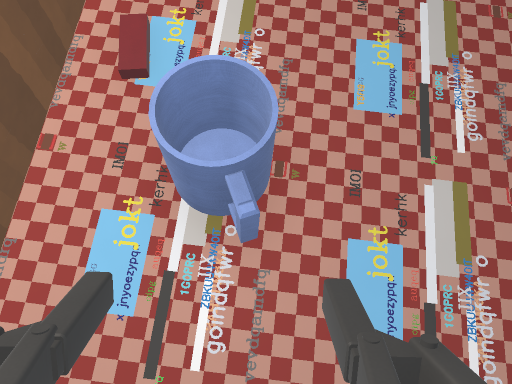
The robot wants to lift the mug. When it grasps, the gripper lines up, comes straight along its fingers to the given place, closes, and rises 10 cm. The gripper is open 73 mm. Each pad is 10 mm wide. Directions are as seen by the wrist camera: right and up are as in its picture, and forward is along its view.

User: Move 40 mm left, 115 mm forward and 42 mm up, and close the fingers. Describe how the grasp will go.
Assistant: A finger hits the mug on the way in.

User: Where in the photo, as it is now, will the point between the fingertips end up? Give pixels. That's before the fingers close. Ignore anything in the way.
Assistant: (170, 179)

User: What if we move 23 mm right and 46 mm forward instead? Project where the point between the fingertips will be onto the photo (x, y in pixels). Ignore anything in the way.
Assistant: (277, 267)

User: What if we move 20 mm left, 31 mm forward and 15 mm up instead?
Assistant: (177, 238)

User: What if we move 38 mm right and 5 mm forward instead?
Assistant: (325, 288)
